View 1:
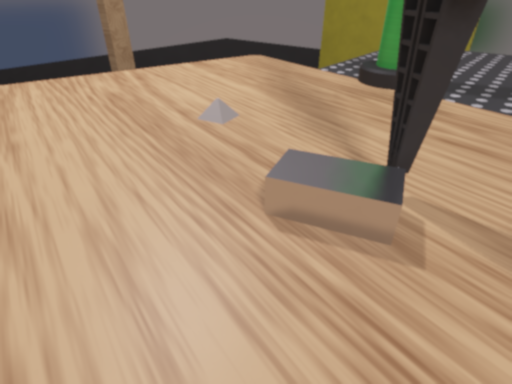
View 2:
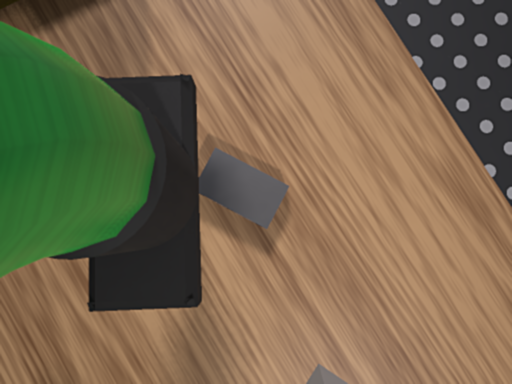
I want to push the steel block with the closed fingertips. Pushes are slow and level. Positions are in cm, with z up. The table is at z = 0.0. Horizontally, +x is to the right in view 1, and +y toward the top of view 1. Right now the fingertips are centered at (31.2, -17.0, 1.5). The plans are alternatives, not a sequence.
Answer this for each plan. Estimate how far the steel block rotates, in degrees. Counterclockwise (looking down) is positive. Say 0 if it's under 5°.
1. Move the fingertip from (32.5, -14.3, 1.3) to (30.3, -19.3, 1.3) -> -21
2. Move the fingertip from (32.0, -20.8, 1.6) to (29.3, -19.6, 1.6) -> 0
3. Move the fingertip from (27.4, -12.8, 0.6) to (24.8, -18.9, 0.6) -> 46
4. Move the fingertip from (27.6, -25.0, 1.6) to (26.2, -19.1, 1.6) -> -17
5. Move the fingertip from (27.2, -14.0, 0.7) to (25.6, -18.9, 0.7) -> 43
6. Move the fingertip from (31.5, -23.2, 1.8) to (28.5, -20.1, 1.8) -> 0
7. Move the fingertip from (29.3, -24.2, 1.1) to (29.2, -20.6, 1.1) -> 16
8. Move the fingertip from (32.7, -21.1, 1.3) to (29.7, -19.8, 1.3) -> 0
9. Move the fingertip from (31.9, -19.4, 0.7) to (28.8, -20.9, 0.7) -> -22
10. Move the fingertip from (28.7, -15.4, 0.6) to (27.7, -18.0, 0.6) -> 0
